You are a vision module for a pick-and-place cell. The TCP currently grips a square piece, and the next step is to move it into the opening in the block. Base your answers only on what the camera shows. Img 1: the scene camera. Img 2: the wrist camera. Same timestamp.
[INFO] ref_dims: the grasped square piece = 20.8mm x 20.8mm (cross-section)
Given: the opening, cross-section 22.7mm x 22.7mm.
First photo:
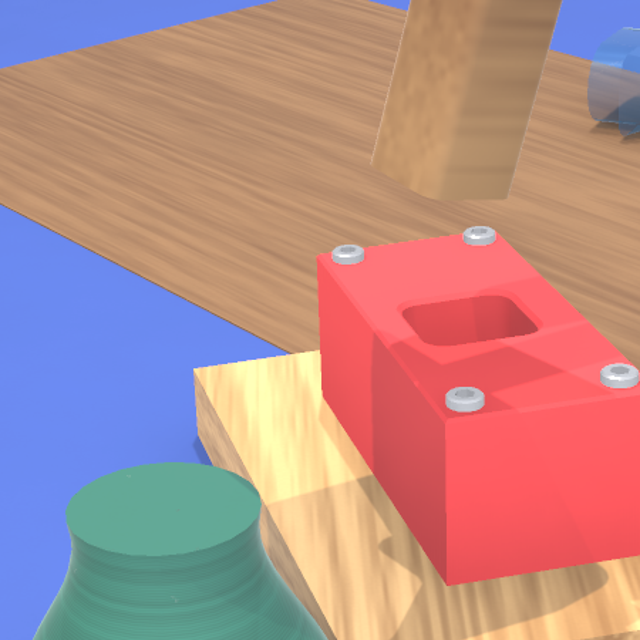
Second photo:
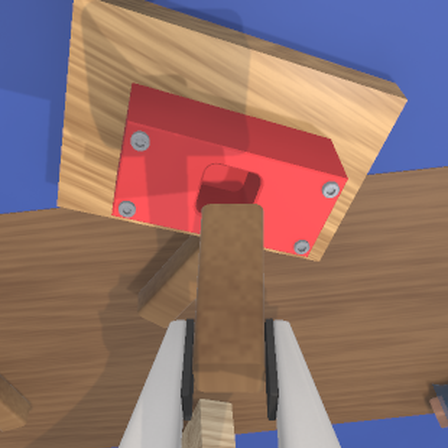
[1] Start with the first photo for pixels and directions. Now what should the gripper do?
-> Tilt the square piece's tail end 15° left and 4° toward the camera, pivoting on its tip. Twist it 20° clockwise, as seen from its tail end. Shift the square piece 5.4 mm right and 4.5 mm away from the camera. Then slide it straight in.
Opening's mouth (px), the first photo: (468, 316)
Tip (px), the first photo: (439, 180)
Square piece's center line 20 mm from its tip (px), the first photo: (465, 78)
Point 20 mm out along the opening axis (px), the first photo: (468, 221)
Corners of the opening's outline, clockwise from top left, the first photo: (395, 303), (504, 288), (544, 330), (431, 346)
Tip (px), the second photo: (233, 225)
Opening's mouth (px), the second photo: (228, 195)
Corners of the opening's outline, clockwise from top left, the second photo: (208, 162), (264, 177), (245, 224), (193, 213)
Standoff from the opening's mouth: 30.0 mm
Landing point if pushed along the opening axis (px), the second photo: (226, 179)
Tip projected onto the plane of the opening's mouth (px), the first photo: (440, 326)
